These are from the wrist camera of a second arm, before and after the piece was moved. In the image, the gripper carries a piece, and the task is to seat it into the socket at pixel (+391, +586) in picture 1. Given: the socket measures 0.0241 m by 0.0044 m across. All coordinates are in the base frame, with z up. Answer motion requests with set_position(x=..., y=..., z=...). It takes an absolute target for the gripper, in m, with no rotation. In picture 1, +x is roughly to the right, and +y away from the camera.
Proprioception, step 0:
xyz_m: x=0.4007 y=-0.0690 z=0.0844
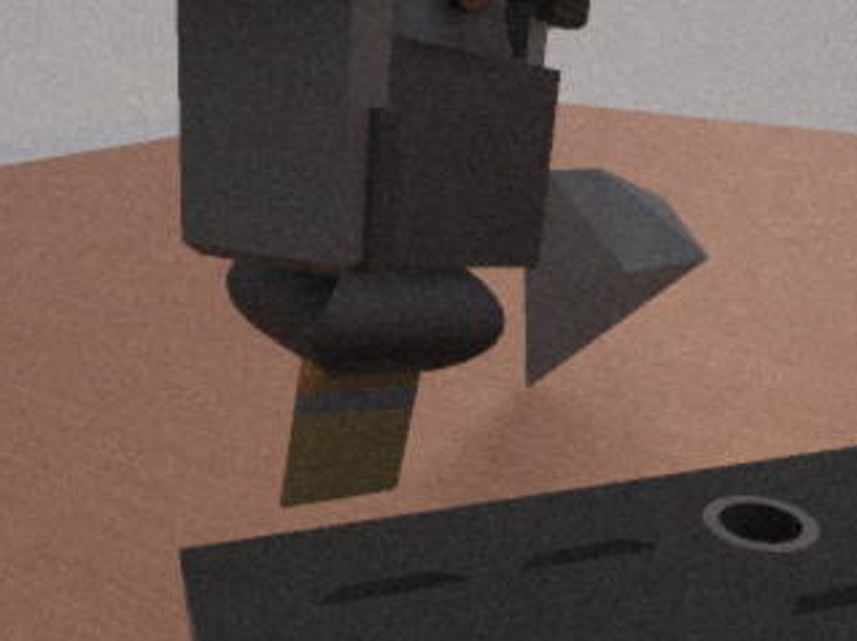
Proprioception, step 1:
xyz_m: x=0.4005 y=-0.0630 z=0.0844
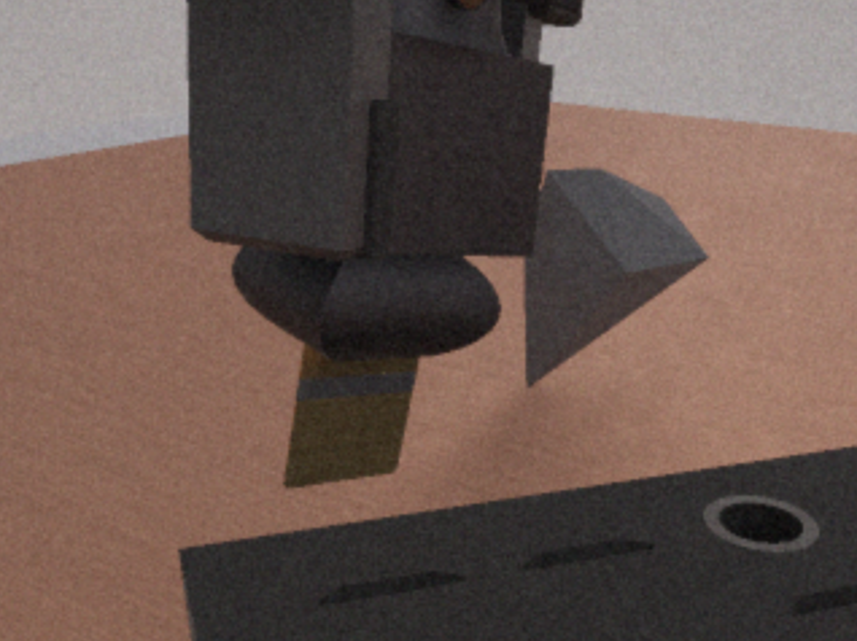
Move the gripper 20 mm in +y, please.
set_position(x=0.4005, y=-0.0430, z=0.0844)
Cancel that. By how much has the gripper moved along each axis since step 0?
x=-0.0002 y=0.0060 z=0.0000
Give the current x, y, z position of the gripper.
x=0.4005 y=-0.0630 z=0.0844
